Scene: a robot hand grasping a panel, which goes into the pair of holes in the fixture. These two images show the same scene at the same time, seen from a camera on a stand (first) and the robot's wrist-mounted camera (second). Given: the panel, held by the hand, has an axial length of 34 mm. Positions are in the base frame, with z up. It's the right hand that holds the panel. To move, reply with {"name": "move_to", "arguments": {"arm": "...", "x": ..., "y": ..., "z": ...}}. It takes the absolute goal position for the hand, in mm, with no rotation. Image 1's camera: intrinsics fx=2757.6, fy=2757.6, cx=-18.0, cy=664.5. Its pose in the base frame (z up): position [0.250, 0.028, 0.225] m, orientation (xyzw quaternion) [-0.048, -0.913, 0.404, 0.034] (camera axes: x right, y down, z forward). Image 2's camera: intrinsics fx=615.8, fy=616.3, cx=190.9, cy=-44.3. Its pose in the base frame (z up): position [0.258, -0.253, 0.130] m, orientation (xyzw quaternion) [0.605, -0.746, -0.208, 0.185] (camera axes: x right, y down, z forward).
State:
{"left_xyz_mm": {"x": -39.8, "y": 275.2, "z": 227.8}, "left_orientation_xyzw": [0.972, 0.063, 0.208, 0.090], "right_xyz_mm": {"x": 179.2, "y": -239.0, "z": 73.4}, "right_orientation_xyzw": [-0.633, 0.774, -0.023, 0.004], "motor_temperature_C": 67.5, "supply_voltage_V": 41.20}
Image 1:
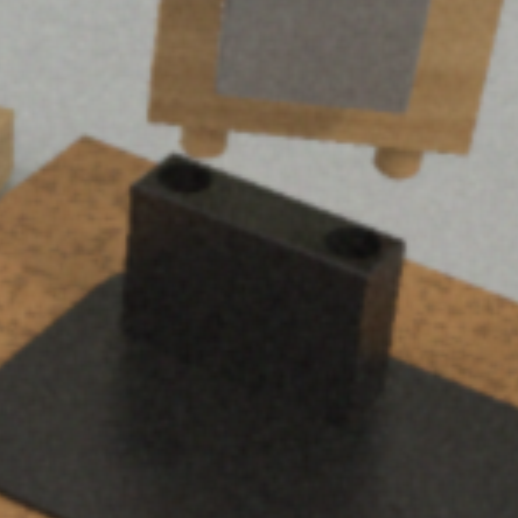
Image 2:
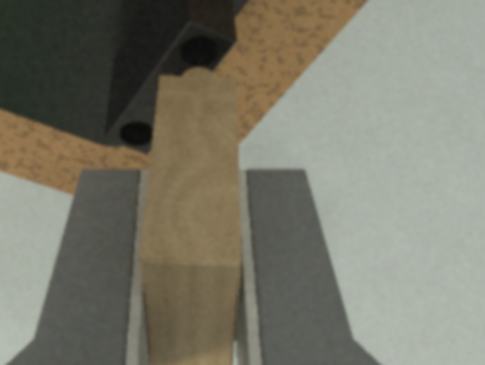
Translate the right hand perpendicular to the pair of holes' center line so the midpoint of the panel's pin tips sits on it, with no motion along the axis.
{"name": "move_to", "arguments": {"arm": "right", "x": 183.5, "y": -234.4, "z": 73.4}}
